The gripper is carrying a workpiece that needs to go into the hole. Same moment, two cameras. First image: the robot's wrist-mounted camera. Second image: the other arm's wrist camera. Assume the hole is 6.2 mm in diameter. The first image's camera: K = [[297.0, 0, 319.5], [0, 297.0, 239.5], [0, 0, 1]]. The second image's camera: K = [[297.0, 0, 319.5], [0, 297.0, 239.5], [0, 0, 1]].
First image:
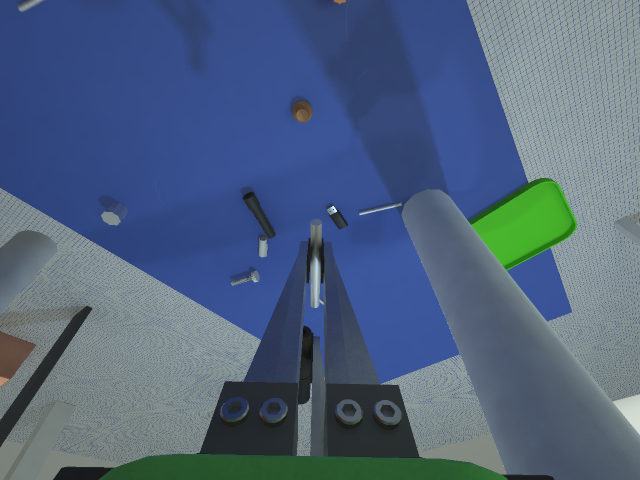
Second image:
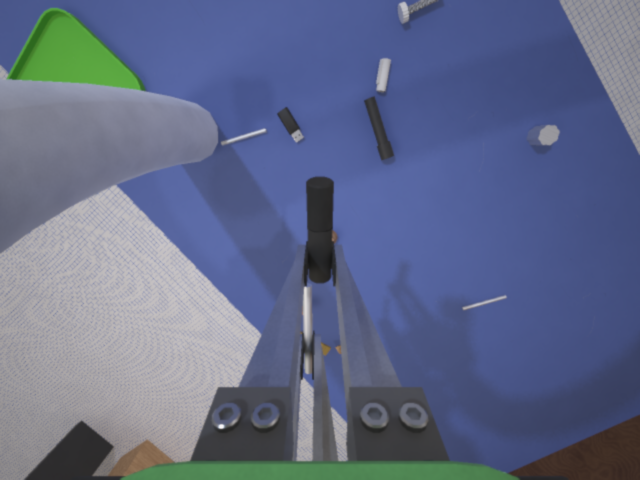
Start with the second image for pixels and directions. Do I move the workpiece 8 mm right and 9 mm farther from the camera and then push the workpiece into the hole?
No. That move goes the wrong way. Tilt the workpiece's back end 16 degrees farther from the camera, pivoting on its tip. Shift the workpiece 8 mm right and 9 mm closer to the camera. Then guide it straight in.
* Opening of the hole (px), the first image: [301, 331]
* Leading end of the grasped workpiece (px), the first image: [314, 304]
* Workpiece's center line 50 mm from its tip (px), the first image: [315, 242]
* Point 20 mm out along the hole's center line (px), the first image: [301, 304]
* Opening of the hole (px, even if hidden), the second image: [320, 276]
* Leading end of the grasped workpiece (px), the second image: [307, 285]
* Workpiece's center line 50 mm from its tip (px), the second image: [308, 355]
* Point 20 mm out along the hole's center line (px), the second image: [320, 302]
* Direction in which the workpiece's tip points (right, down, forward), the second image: [-0.01, -0.95, -0.30]
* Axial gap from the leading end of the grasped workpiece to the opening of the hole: 14 mm
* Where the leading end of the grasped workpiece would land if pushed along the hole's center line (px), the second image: [306, 266]
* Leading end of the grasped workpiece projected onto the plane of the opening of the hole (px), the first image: [314, 322]
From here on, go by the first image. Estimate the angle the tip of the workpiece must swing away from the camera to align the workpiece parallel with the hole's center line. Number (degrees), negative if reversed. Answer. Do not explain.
-16
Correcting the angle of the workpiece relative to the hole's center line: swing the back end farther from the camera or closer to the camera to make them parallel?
Farther
